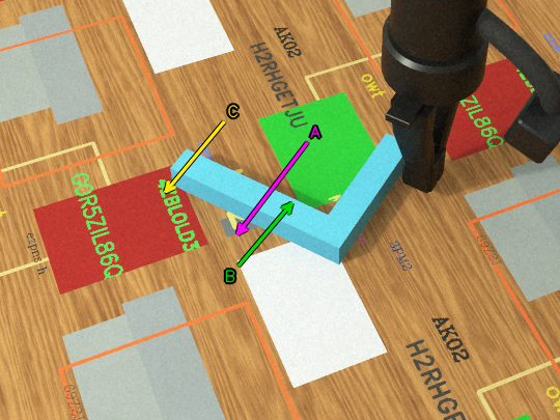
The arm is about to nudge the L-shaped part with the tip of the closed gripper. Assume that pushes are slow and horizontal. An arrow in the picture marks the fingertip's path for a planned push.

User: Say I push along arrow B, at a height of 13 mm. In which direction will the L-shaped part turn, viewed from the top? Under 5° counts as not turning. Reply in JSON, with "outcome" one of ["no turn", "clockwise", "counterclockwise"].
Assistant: {"outcome": "no turn"}
